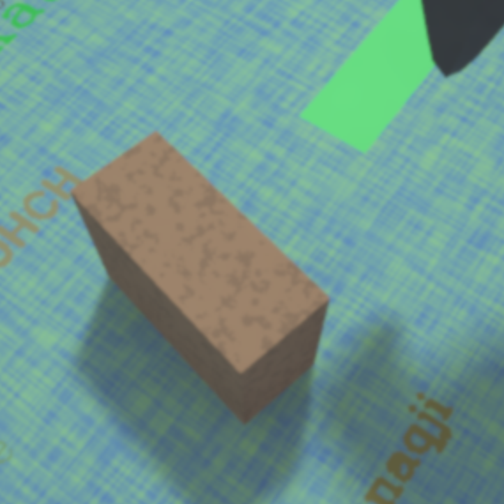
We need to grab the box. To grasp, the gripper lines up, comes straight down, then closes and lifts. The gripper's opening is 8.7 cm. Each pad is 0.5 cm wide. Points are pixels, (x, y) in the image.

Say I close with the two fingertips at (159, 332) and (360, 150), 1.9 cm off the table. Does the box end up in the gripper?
Yes.
